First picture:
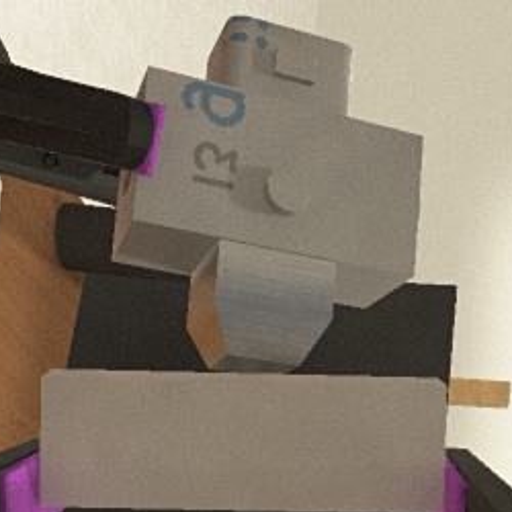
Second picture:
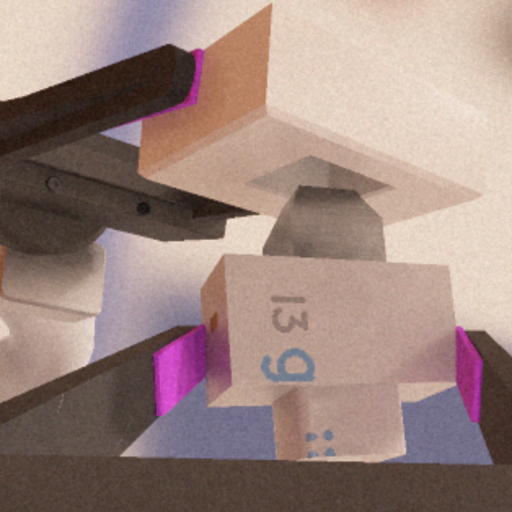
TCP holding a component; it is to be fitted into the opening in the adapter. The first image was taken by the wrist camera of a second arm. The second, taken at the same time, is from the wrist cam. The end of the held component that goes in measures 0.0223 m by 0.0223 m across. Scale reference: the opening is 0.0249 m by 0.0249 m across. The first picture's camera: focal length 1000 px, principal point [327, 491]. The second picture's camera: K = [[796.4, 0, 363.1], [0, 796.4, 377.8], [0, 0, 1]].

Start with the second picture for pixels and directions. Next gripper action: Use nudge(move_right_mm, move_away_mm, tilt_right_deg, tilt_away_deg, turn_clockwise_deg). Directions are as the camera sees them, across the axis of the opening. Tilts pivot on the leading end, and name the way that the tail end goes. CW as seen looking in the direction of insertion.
nudge(0.3, -0.2, -8, 5, 19)

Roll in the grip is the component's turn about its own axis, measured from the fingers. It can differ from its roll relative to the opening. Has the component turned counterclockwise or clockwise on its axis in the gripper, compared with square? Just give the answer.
Clockwise
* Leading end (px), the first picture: [253, 367]
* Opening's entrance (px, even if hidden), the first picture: [253, 385]
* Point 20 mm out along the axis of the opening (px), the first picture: [255, 280]
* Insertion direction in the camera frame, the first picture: [-0.02, 1.00, 0.03]
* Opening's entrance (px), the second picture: [319, 186]
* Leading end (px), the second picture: [317, 200]
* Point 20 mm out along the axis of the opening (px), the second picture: [315, 267]
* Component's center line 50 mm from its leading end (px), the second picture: [335, 405]
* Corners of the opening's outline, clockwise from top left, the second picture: [247, 184], [311, 157], [392, 188], [326, 210]
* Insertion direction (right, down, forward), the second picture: [0.05, -0.99, 0.12]
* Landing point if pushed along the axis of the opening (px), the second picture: [318, 186]
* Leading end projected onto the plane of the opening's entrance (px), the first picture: [252, 385]
